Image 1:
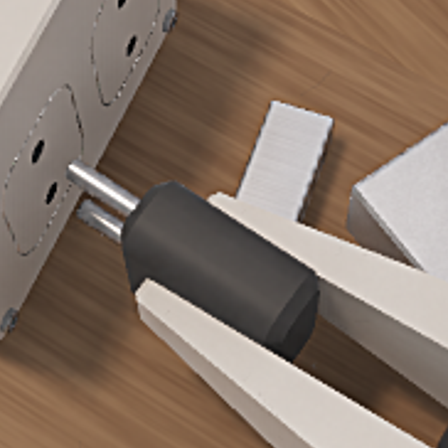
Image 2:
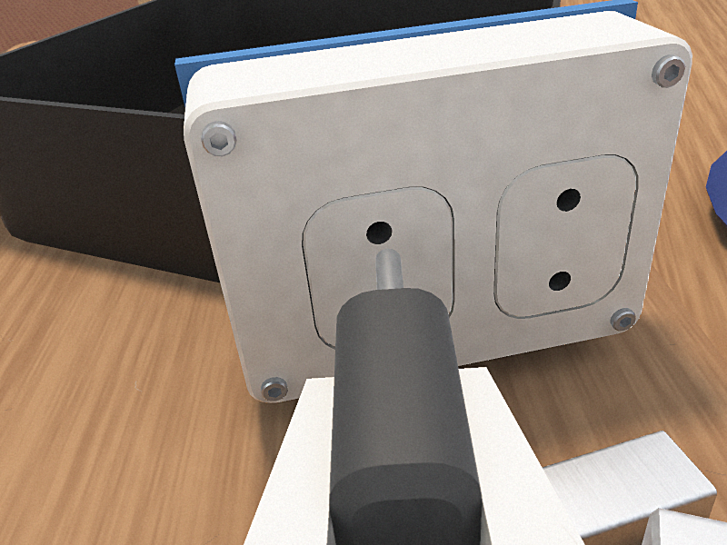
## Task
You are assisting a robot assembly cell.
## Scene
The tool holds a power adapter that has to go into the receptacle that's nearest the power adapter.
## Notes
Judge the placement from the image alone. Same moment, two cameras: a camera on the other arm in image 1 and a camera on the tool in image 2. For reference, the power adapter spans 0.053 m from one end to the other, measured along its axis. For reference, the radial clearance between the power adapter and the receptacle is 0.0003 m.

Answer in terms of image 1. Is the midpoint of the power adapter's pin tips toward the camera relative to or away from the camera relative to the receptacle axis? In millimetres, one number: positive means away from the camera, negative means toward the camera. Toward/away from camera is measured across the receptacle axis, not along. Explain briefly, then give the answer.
Image 1: leading end at (76, 188), receptacle at (44, 173)
Image 2: leading end at (390, 300), receptacle at (382, 275)
Let g be the gap along the axis, d the offset away from image 1's camera, and s the offset downward in image 1
s ≈ 0.4 mm
In image 1 it looks 6.8 mm out along the axis: 0.95 g + 0.31 d = 6.8
In image 2 it looks 4.8 mm out along the axis: 0.59 g + 0.81 d + 0.08 s = 4.8
Solving: g = 6.9 mm, d = 0.9 mm
Final answer: +0.9

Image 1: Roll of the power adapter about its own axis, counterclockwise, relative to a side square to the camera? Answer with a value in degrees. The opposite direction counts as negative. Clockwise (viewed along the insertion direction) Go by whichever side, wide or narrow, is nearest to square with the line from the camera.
-16

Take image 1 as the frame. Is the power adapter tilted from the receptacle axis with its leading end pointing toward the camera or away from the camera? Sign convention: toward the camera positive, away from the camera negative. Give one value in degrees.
-3

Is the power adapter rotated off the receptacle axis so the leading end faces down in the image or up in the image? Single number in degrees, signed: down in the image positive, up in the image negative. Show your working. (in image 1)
Leading end at (76, 188)
50 mm back along its center line: (288, 327)
If it were straight, that would be at (312, 285)
The difference has a component of 47.3 px down in the image
At about 5.31 px/mm, that's 47.3 / 5.31 = 8.9 mm
Its rear end leans asin(8.9 / 50) = 10° that way, so its leading end points up in the image
Final answer: -10
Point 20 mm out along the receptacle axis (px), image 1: (136, 211)
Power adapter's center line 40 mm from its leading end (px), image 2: (403, 482)
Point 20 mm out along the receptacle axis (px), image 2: (408, 340)
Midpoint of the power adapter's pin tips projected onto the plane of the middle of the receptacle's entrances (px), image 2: (382, 279)
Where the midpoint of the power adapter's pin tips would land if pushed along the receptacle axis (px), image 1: (45, 175)

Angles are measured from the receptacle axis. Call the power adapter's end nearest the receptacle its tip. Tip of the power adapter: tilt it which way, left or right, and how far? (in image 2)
11° to the left

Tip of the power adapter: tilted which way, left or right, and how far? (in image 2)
11° to the right
